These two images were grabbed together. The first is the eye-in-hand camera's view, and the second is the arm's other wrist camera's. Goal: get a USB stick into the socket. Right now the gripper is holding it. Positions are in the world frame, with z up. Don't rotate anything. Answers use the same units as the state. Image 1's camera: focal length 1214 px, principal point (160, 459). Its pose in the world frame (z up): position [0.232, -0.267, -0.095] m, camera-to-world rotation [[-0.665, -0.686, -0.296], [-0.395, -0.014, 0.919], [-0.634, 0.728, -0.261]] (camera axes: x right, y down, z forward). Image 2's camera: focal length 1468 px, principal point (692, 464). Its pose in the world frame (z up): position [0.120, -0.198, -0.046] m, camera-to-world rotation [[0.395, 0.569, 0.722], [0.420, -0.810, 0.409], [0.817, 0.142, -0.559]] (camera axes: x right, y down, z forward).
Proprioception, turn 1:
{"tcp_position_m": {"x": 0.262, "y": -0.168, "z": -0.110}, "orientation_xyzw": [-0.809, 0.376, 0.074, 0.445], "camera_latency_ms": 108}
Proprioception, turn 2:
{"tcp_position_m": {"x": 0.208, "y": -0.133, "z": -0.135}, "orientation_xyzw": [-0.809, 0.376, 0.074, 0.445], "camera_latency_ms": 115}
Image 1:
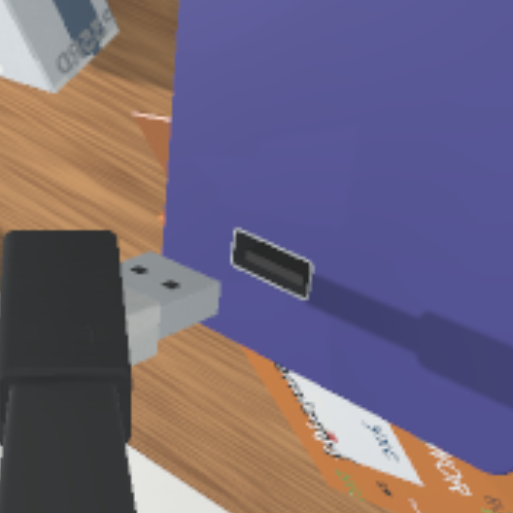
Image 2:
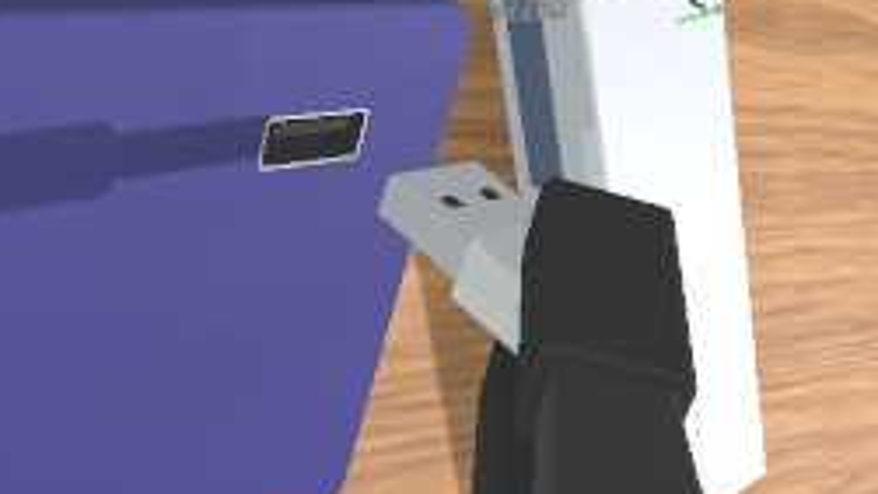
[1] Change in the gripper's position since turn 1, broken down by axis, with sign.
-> {"x": -0.054, "y": 0.035, "z": -0.025}
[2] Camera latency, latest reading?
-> 115 ms
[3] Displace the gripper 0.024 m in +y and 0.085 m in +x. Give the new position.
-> {"x": 0.293, "y": -0.109, "z": -0.135}
